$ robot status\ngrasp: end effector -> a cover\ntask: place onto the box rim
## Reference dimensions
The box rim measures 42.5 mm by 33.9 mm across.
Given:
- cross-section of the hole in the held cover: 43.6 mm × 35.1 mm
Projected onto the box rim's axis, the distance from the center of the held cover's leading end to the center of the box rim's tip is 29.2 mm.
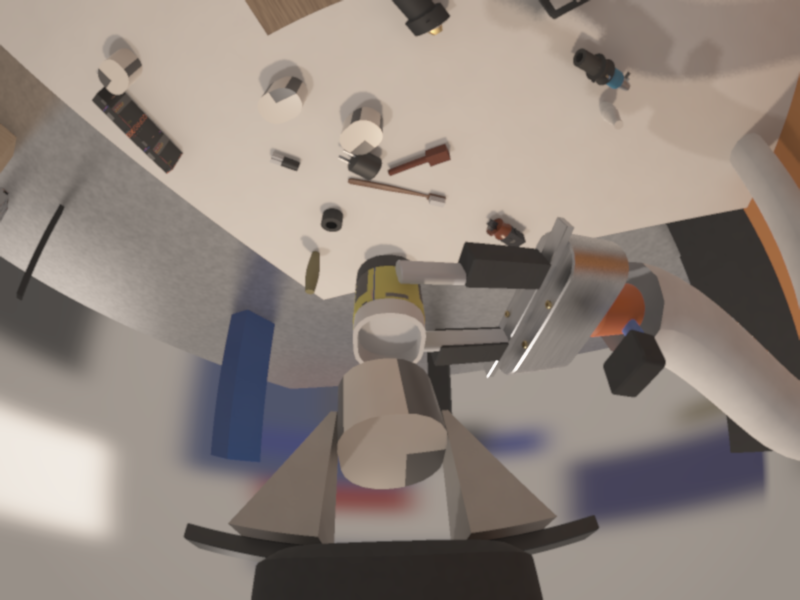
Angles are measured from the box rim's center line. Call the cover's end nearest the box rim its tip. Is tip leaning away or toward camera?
away

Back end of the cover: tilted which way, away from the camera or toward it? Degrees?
Toward the camera, 14°

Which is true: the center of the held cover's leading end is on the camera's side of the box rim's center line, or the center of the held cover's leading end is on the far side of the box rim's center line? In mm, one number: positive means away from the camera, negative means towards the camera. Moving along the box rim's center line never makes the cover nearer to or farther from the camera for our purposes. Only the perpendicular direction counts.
3.0

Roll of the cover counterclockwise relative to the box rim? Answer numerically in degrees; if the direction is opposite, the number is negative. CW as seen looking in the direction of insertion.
1
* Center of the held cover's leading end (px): (384, 401)
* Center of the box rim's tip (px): (389, 345)
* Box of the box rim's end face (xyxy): [352, 313, 425, 371]
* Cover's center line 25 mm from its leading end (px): (391, 448)
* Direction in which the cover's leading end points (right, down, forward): [-0.14, -0.46, 0.88]
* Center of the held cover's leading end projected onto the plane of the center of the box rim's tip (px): (383, 349)
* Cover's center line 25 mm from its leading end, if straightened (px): (385, 456)
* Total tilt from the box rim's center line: 15°
